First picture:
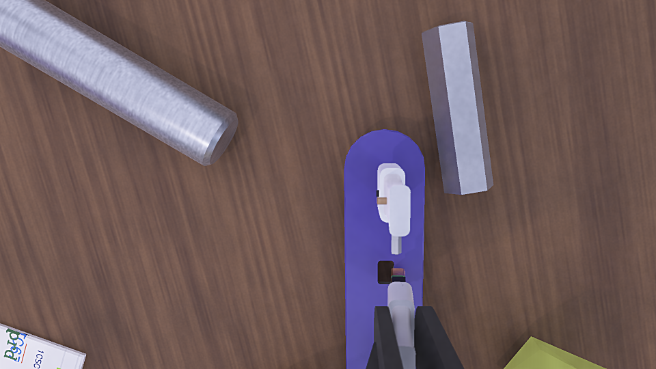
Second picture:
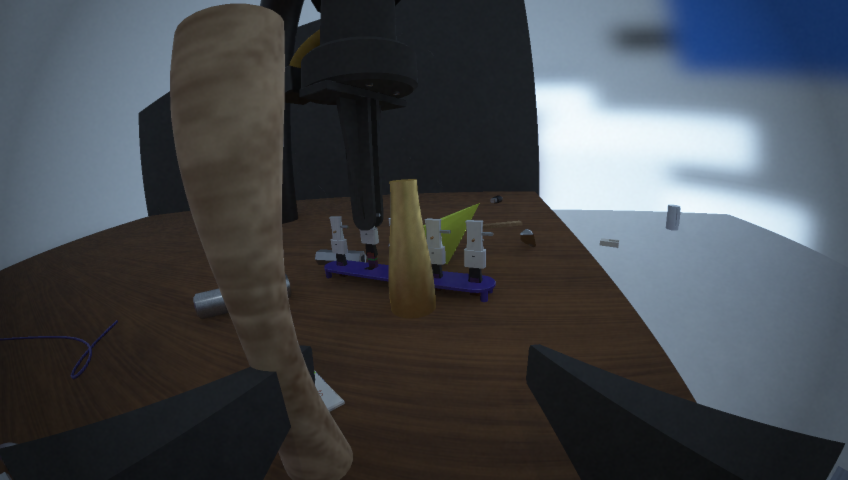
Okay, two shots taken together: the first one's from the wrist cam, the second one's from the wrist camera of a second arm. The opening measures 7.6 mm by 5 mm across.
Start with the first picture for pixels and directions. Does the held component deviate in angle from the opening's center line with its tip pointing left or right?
Right

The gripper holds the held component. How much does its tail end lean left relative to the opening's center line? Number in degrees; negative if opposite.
4

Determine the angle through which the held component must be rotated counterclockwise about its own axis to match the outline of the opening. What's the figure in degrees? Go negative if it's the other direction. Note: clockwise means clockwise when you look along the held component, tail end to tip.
0

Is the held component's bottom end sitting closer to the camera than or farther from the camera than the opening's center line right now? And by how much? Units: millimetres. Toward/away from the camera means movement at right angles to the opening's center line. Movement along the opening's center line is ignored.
2.5 mm farther

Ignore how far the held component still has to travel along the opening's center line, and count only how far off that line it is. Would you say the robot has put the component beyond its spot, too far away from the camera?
Yes

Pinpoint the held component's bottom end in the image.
x=397, y=278

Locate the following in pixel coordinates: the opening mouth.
x=385, y=272

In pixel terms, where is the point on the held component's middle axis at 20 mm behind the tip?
x=399, y=306

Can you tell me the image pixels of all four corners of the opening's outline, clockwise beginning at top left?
x=377, y=260, x=394, y=260, x=393, y=284, x=377, y=284

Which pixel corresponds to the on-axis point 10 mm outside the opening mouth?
x=388, y=284

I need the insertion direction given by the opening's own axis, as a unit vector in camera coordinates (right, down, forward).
[0.05, -0.16, 0.99]

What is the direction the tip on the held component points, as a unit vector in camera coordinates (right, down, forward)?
[0.11, -0.18, 0.98]

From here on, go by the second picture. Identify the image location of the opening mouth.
x=369, y=268

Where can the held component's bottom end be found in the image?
x=373, y=266

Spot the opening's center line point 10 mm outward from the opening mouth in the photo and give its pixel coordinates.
x=367, y=256

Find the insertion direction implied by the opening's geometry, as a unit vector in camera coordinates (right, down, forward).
[0.06, 0.96, 0.26]

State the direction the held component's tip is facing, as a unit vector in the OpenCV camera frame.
[0.07, 0.94, 0.33]

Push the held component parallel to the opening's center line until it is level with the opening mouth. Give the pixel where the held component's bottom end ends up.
x=373, y=267

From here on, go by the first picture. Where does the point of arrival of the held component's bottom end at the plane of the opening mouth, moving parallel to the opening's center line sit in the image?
x=397, y=277
